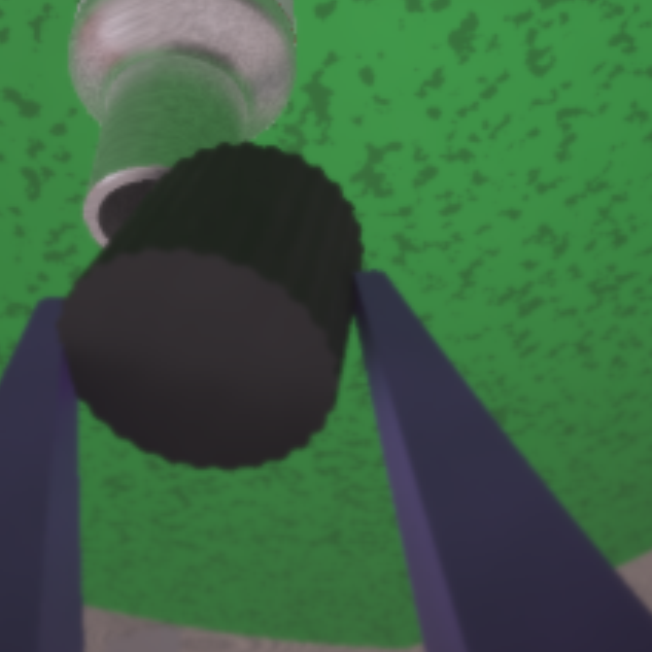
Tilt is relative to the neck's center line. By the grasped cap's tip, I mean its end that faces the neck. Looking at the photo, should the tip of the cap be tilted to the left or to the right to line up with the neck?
To the left.

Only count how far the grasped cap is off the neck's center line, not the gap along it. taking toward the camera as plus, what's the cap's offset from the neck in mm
+3.5 mm

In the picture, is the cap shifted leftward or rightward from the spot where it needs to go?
It's shifted rightward.

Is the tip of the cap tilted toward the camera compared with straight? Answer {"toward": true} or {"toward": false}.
{"toward": false}

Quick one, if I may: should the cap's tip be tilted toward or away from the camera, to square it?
Toward

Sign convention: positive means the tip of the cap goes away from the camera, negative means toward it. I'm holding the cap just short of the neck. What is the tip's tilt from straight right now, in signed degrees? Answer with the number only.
20
